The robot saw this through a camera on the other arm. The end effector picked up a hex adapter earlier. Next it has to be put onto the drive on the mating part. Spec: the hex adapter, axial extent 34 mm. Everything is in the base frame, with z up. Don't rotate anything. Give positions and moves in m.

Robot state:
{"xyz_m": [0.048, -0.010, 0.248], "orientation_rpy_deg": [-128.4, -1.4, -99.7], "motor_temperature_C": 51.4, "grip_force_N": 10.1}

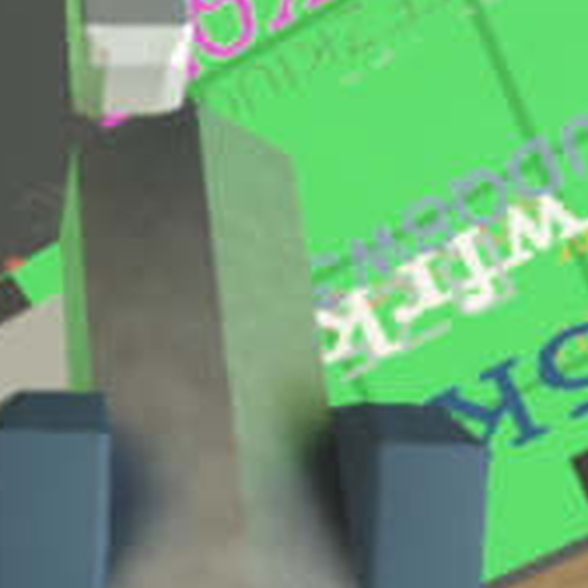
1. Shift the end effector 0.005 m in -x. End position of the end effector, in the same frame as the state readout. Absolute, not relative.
[0.043, -0.010, 0.248]
